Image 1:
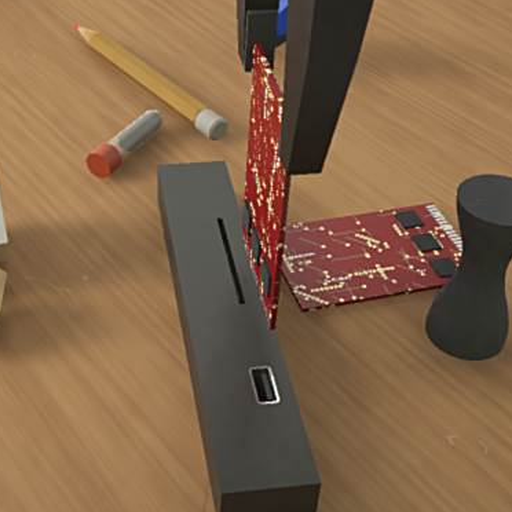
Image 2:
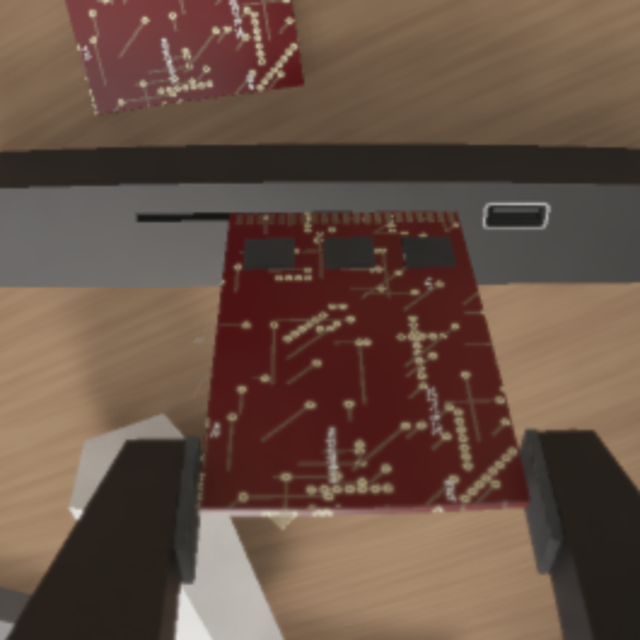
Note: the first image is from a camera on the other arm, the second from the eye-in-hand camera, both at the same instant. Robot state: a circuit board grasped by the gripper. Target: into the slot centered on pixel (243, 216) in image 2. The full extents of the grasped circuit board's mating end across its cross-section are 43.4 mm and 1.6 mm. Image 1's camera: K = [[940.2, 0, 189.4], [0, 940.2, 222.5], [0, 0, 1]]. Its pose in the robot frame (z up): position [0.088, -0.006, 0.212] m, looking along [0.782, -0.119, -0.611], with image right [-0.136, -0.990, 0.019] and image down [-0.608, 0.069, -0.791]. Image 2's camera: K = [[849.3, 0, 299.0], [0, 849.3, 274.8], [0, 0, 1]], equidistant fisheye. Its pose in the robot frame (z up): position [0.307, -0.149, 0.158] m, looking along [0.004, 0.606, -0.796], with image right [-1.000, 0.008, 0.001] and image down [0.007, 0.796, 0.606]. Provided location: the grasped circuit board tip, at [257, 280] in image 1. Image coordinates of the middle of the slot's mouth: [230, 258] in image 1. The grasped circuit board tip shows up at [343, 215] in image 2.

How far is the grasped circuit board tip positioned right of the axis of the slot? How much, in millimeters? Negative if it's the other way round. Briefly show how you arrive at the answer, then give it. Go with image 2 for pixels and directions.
Leading end at [343, 215], slot at [243, 216]
Gap along the axis ≈ 7.0 mm
Pushed straight in, it lands at [342, 195]
Its miss has a component of 98.6 px right
Scale that way ≈ 5.04 px/mm
Offset = 98.6 / 5.04 = 19.6 mm
Final answer: 19.6

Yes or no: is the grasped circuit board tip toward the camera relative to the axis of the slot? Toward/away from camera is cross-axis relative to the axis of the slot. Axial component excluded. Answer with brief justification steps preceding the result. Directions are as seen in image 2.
Image 2: leading end at [343, 215], slot at [243, 216]
Image 1: leading end at [257, 280], slot at [230, 258]
Let g be the gap along the axis, d the offset away from image 2's camera, and s the offset to the right in image 2
s ≈ 19.6 mm
In image 2 it looks -2.1 mm out along the axis: 0.55 g + 0.83 d - 0.09 s = -2.1
In image 1 it looks -6.3 mm out along the axis: 0.77 g - 0.12 d - 0.63 s = -6.3
Solving: g = 7.1 mm, d = -5.1 mm
Final answer: Yes

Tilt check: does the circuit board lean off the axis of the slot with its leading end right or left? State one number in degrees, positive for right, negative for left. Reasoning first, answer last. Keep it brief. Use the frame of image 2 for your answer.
Leading end at [343, 215]
50 mm back along its center line: [358, 405]
If it were straight, that would be at [358, 405]
The difference has a component of 0.0 px left
At about 6.9 px/mm, that's 0.0 / 6.9 = 0.0 mm
Its back end leans asin(0.0 / 50) = 0° that way
Final answer: 0

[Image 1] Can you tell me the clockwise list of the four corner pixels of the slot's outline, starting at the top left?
[216, 218], [222, 217], [245, 303], [239, 304]

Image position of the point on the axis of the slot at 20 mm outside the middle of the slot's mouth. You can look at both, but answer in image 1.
[233, 209]

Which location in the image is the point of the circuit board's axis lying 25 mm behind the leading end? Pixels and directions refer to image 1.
[262, 215]

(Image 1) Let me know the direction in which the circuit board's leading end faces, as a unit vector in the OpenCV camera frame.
[-0.02, 0.79, 0.61]

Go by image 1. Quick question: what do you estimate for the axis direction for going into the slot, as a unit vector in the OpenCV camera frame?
[-0.02, 0.79, 0.61]

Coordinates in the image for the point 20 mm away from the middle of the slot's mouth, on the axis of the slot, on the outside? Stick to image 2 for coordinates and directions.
[237, 277]

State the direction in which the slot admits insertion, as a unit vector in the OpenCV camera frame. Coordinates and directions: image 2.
[0.00, -0.61, 0.80]

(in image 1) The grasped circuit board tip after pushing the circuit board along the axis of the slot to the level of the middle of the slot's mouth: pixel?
[256, 297]

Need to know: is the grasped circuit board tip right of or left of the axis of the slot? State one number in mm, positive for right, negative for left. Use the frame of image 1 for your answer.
9.1

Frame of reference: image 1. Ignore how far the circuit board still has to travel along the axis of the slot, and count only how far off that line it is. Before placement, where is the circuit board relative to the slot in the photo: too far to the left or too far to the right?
It's too far to the right.
